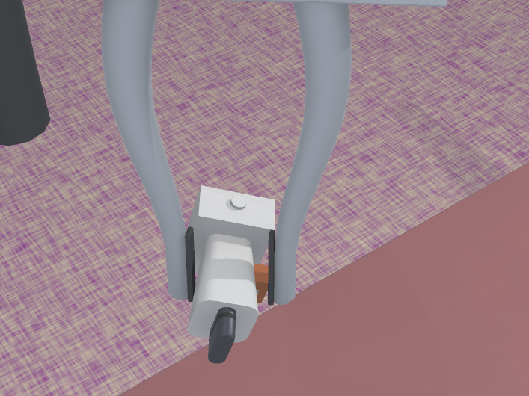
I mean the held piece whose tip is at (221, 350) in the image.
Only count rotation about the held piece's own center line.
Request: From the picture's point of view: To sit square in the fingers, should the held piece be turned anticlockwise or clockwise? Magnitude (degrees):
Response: 17° anticlockwise
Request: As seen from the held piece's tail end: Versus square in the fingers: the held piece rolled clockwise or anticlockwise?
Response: Anticlockwise
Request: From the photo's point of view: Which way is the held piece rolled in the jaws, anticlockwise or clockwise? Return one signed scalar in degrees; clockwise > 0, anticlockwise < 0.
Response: 17
